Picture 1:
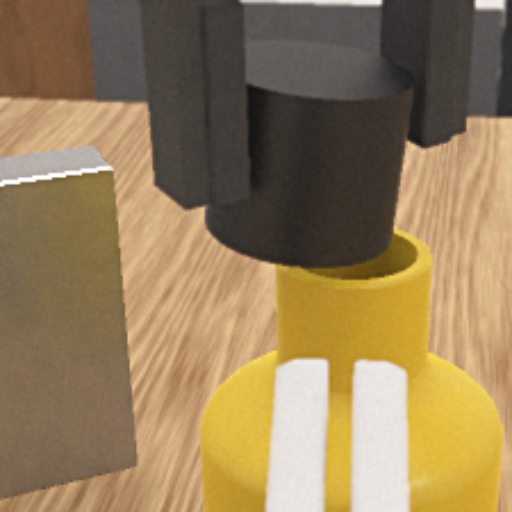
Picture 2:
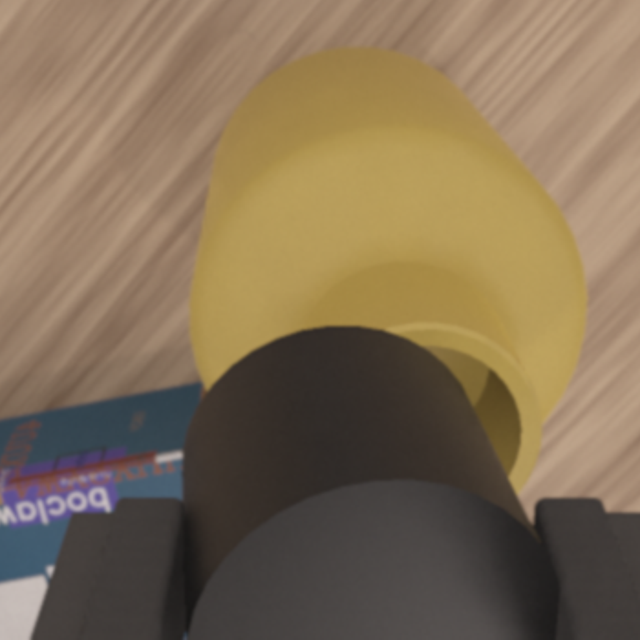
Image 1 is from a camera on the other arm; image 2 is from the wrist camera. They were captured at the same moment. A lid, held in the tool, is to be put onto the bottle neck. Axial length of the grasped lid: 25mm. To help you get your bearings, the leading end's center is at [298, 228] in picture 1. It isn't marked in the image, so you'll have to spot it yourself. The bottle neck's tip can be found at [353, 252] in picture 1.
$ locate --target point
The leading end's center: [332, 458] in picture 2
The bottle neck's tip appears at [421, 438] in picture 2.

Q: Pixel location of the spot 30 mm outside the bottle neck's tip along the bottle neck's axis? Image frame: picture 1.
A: [356, 67]
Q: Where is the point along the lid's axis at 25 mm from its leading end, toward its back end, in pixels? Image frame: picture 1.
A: [315, 70]
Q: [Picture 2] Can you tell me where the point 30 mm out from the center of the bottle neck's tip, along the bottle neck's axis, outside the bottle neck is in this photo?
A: [472, 627]
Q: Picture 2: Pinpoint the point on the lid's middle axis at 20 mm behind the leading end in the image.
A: [366, 596]
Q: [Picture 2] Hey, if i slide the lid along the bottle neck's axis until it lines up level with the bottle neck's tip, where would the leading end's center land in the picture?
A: [328, 429]
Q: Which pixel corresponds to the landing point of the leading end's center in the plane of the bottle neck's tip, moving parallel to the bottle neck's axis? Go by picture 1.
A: [299, 263]
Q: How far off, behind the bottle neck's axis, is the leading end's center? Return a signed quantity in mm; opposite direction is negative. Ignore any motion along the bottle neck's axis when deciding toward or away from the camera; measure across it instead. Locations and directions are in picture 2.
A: -2.9
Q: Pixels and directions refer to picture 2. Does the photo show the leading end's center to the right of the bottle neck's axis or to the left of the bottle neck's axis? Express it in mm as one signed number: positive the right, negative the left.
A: -9.1
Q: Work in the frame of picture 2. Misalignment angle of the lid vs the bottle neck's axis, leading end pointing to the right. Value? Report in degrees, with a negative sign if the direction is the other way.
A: -4
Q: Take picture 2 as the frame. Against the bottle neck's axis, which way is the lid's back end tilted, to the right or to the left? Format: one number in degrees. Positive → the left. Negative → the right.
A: -4
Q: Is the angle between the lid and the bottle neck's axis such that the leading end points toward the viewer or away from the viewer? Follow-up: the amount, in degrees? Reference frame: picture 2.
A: Toward, 4°
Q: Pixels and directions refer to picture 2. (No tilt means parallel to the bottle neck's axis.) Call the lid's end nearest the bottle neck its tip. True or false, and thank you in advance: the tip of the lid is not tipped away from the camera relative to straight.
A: True
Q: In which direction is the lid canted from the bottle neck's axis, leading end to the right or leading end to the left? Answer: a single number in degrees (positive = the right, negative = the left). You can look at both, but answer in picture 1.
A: -6
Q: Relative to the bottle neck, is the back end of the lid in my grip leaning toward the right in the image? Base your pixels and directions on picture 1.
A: Yes
